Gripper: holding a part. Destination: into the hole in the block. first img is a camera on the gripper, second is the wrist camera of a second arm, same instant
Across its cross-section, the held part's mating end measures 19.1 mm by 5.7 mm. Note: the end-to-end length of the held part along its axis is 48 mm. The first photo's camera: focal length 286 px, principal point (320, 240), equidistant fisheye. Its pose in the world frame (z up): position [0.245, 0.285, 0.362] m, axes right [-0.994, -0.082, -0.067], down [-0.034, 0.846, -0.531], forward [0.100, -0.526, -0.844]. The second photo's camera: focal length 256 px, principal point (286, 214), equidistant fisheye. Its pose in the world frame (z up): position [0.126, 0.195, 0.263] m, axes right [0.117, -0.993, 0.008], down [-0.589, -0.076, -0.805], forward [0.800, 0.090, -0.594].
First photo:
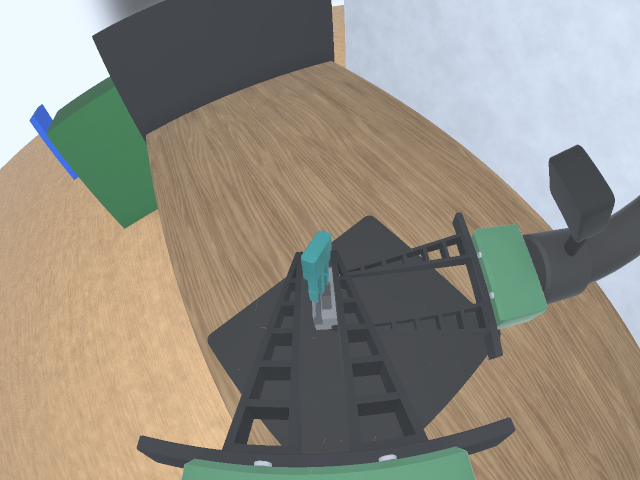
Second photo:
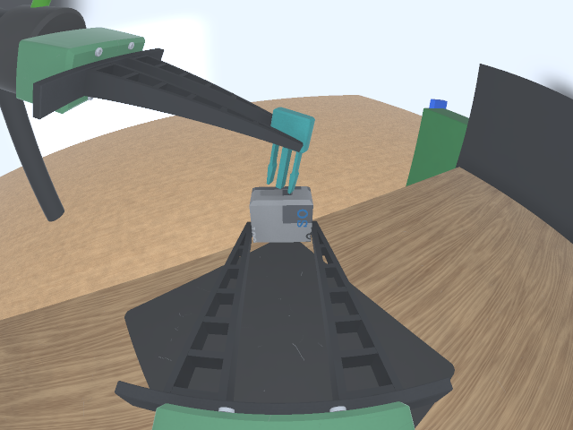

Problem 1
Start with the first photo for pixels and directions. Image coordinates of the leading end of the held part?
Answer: (319, 291)

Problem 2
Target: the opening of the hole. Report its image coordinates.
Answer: (326, 295)

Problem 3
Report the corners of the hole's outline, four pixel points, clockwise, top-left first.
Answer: (320, 282), (330, 281), (332, 309), (321, 309)

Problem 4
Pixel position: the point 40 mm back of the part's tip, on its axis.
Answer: (317, 254)

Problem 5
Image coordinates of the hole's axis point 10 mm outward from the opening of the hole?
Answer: (325, 290)

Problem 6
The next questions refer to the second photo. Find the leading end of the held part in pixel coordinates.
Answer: (280, 186)

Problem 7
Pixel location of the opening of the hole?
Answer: (276, 192)

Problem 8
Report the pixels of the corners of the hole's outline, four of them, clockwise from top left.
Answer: (260, 190), (292, 189), (292, 195), (259, 195)

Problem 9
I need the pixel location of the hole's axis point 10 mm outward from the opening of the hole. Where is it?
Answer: (275, 178)

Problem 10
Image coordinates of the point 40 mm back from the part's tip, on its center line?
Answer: (291, 126)

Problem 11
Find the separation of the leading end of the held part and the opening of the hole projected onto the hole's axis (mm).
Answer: 1.8 mm

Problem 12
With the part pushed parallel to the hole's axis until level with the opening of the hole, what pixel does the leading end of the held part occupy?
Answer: (280, 189)

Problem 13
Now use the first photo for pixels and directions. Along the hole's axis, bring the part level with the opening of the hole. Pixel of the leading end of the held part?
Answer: (319, 292)

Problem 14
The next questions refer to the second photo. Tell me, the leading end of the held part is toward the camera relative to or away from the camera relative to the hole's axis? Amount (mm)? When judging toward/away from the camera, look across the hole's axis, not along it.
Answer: away, 4.1 mm

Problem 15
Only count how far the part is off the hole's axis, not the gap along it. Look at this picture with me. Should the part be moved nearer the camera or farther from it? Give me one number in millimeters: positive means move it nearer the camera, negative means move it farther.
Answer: +4.1 mm

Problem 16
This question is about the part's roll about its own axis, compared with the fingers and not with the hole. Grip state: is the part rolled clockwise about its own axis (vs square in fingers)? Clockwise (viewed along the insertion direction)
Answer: yes

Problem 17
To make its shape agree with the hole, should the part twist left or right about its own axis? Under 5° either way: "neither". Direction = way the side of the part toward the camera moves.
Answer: right

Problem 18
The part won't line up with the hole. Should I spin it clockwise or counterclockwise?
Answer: Spin it 29° counterclockwise.

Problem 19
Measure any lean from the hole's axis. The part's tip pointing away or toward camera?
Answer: away

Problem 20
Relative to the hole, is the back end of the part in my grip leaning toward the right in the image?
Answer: Yes
